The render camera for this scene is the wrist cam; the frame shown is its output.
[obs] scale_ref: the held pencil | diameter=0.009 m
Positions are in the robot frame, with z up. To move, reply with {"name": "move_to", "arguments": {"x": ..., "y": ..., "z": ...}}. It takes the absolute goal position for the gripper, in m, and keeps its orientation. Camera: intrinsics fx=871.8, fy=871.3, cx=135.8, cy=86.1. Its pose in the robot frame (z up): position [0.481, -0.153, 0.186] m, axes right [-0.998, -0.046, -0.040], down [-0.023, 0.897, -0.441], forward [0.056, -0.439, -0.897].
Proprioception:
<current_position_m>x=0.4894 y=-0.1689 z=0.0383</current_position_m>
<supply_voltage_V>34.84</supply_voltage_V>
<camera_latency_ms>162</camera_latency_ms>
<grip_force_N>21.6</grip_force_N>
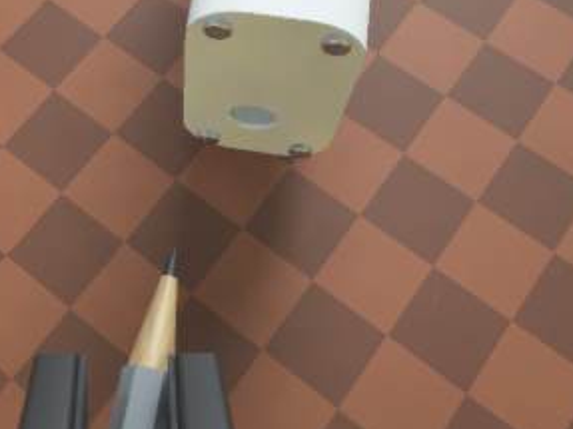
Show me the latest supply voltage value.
34.84 V
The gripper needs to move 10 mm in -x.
{"name": "move_to", "arguments": {"x": 0.4794, "y": -0.1689, "z": 0.0383}}
